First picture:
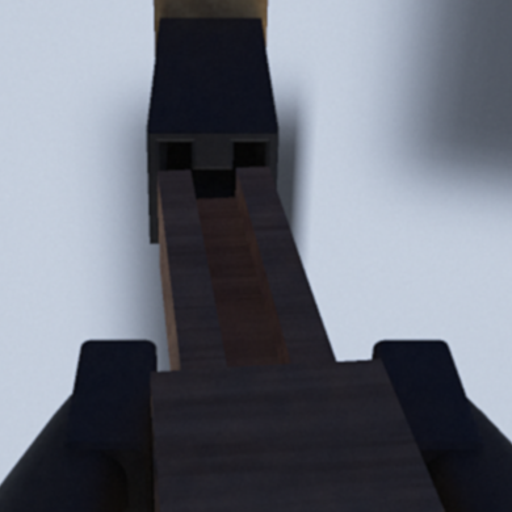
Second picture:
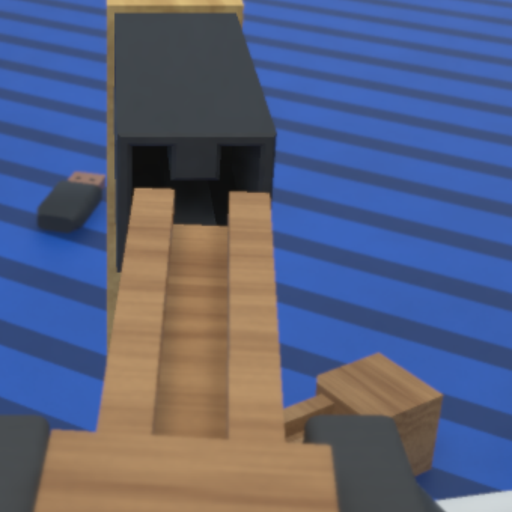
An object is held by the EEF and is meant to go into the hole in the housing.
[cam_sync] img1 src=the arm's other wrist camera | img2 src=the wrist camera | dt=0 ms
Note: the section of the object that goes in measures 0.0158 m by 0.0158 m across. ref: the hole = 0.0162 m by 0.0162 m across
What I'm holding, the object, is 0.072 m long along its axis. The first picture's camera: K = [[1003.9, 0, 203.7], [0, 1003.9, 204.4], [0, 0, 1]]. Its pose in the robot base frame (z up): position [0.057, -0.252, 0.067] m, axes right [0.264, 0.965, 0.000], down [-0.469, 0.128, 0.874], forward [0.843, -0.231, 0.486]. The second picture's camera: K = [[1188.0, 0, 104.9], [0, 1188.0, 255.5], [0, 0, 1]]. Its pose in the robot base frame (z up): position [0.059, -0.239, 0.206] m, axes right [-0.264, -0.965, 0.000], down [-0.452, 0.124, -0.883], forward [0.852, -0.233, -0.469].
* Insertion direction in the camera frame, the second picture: [0.00, -0.47, 0.88]
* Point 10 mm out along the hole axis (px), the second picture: (199, 242)
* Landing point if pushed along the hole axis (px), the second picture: (193, 212)
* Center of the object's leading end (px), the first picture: (213, 218)
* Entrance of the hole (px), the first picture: (212, 190)
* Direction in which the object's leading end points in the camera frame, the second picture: [0.09, -0.49, 0.86]
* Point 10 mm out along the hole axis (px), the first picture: (212, 222)
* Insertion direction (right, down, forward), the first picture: [0.00, -0.49, 0.87]
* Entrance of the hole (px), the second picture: (194, 206)
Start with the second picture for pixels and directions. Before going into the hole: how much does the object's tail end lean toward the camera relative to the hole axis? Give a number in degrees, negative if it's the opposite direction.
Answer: -1
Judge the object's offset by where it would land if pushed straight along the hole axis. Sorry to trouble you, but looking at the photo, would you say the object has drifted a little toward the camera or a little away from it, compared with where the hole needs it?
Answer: away
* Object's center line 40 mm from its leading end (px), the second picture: (189, 461)
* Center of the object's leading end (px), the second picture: (199, 249)
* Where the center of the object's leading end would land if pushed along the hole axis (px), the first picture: (212, 185)
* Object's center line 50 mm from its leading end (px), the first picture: (262, 452)
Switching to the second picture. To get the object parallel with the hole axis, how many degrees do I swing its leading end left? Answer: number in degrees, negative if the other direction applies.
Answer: 5
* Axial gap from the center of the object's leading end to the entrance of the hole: 10.2 mm
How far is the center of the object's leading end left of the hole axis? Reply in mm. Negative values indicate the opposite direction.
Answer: 0.2
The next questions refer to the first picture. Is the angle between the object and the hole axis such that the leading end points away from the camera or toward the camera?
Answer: Away
